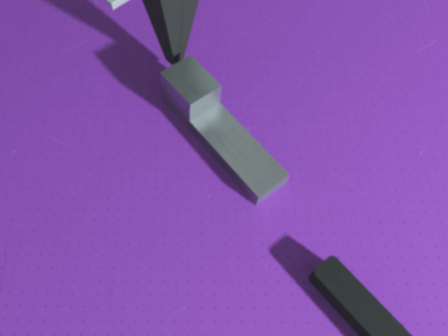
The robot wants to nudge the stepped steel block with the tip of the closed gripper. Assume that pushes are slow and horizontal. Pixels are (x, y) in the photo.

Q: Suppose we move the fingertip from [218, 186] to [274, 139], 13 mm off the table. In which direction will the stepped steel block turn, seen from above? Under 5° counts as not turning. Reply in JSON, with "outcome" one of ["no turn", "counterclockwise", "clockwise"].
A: {"outcome": "counterclockwise"}
